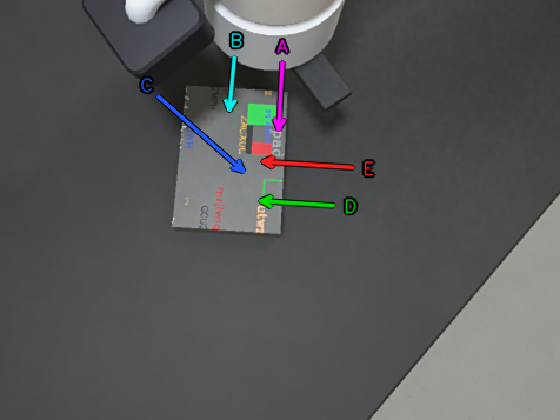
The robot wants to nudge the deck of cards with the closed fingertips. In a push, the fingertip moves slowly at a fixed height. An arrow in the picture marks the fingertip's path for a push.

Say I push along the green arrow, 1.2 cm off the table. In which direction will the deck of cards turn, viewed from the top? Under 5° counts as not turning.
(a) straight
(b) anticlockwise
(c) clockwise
c
